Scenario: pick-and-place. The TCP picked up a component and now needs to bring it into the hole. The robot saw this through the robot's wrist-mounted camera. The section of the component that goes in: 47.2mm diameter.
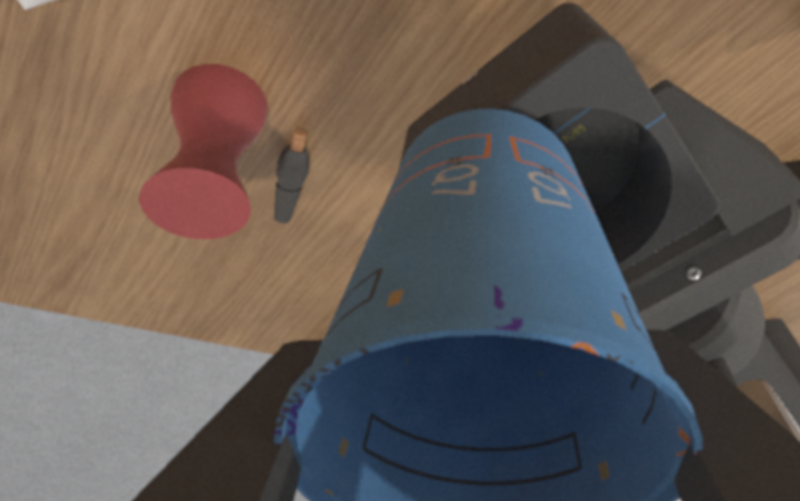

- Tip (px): [486, 191]
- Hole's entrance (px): [572, 201]
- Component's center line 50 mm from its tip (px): [485, 337]
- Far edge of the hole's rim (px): [586, 275]
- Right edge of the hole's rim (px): [671, 178]
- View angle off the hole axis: 32 deg
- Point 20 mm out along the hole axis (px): [587, 242]
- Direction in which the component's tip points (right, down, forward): [0.04, -0.59, 0.80]
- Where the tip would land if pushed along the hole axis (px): [485, 184]
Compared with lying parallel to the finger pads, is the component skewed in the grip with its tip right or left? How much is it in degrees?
Right, 3 deg
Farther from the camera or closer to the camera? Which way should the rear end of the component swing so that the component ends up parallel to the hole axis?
Closer
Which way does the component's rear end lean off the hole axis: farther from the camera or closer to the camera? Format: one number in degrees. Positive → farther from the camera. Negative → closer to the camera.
4
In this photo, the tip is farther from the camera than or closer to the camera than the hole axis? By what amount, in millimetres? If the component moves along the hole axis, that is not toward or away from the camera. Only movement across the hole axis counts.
Closer, 11.6 mm
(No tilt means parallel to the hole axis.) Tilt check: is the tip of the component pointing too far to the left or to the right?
right
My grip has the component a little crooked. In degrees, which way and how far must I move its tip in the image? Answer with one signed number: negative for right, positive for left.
4°
